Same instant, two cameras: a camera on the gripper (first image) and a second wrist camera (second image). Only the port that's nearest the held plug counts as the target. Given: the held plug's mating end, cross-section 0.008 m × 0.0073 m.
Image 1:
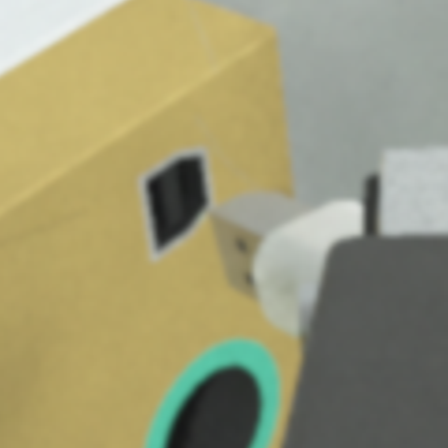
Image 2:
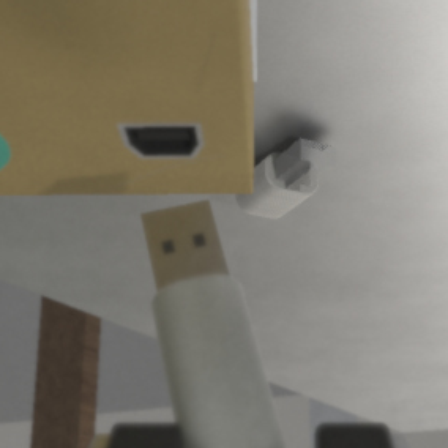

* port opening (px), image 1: (178, 198)
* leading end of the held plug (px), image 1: (249, 232)
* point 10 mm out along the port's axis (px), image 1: (253, 230)
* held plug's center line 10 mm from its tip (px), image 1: (303, 258)
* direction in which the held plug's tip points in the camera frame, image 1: [-0.52, -0.27, 0.81]
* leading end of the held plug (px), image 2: (178, 224)
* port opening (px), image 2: (163, 141)
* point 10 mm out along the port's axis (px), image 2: (160, 215)
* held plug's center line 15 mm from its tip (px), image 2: (203, 329)
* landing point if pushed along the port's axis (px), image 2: (180, 130)
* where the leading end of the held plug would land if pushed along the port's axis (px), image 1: (154, 191)
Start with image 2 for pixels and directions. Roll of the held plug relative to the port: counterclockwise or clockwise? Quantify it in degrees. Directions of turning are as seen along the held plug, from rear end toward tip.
1° clockwise
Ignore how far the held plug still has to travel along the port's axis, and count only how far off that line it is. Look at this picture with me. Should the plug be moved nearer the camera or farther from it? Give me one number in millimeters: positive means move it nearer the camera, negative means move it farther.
-3 mm
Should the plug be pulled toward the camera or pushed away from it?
pushed
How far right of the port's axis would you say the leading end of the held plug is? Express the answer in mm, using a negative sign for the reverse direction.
2
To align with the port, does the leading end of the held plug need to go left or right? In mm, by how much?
2 mm left
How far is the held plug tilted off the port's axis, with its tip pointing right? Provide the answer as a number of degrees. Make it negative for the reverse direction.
-12
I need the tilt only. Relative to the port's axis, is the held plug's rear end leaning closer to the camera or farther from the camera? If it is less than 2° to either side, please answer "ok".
closer
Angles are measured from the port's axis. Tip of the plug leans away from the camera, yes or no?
Yes
